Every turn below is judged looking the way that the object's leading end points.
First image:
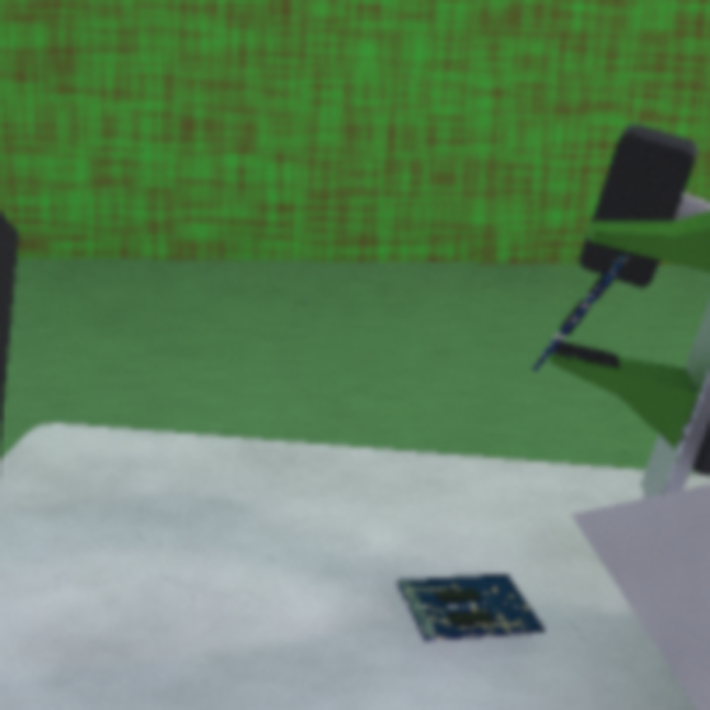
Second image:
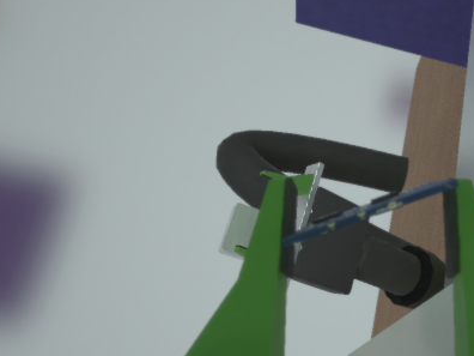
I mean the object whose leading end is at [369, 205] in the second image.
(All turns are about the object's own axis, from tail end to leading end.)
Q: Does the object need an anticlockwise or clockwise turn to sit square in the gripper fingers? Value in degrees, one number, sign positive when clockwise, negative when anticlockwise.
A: +19

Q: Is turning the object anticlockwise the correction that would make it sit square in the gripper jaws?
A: No

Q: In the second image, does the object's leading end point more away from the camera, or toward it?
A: Away

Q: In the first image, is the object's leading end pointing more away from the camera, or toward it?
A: Toward
